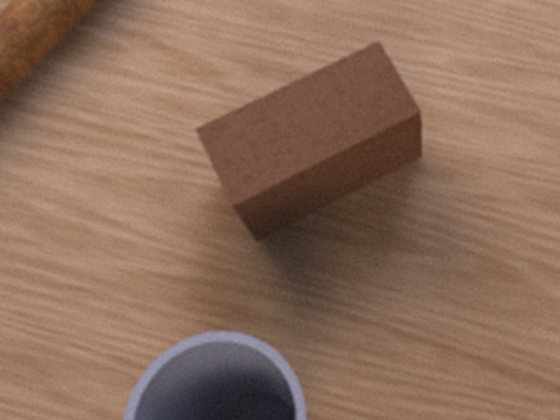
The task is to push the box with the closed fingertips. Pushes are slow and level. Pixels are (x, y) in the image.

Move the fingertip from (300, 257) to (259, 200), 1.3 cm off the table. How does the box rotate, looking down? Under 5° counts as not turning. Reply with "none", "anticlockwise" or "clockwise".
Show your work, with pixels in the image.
In the image, it goes mostly up.
The center of mass is at (316, 143). Projected to the push's height, it's at (319, 155).
The push's line passes left of the center of mass.
Pushing up, left of the center of mass, turns it clockwise.
Answer: clockwise
